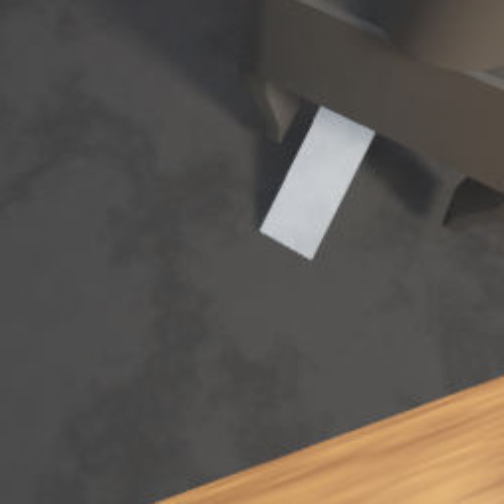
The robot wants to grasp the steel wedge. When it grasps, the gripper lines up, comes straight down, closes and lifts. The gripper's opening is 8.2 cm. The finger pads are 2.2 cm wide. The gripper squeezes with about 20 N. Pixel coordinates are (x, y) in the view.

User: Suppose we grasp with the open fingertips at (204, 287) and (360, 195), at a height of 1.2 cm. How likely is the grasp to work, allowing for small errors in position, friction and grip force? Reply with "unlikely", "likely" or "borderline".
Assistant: unlikely
